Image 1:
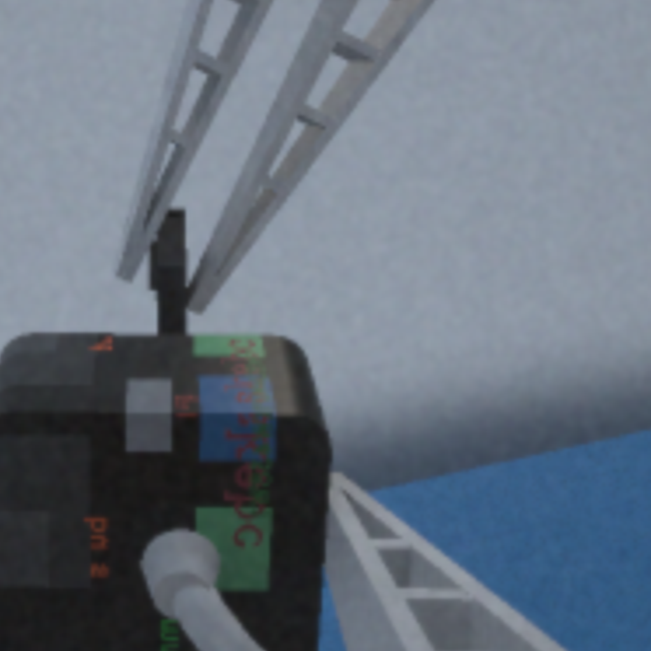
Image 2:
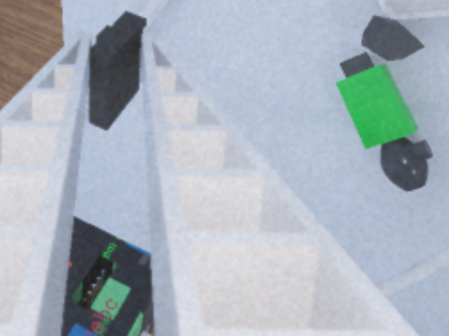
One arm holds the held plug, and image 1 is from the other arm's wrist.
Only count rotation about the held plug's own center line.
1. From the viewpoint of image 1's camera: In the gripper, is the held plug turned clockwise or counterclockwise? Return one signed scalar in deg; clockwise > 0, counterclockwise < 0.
-29
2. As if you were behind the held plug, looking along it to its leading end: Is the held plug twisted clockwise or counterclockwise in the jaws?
Clockwise
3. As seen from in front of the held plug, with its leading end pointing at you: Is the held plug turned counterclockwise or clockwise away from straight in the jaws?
Counterclockwise
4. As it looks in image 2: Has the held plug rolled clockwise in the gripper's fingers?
Yes
